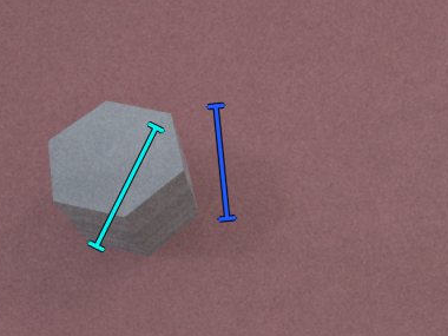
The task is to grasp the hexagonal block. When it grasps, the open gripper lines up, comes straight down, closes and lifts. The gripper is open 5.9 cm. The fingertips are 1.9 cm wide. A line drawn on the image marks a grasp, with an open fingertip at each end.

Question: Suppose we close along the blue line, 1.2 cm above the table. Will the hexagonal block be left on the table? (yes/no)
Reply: yes
